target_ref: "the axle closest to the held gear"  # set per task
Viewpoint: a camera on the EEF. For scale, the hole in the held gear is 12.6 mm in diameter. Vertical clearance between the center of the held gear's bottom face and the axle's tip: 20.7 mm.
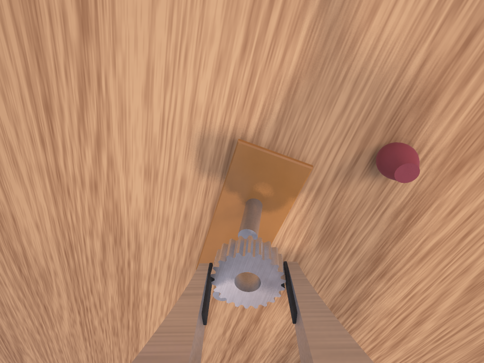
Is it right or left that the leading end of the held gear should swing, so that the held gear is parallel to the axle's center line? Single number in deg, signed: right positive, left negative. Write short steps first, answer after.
Leading end at (249, 263)
10 mm back along its center line: (247, 278)
If it were straight, that would be at (246, 280)
The difference has a component of 1.3 px right
At about 2.08 px/mm, that's 1.3 / 2.08 = 0.6 mm
Its rear end leans asin(0.6 / 10) = 3° that way, so its leading end points left
Answer: +3
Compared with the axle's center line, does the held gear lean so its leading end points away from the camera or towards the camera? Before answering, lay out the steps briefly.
Leading end at (249, 263)
10 mm back along its center line: (247, 278)
If it were straight, that would be at (246, 280)
The difference has a component of 1.6 px towards the camera
At about 1.34 px/mm, that's 1.6 / 1.34 = 1.2 mm
Its rear end leans asin(1.2 / 10) = 7° that way, so its leading end points away from the camera
Answer: away
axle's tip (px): (247, 236)
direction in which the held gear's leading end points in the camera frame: [0.08, -0.41, 0.91]
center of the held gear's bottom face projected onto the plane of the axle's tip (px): (253, 236)
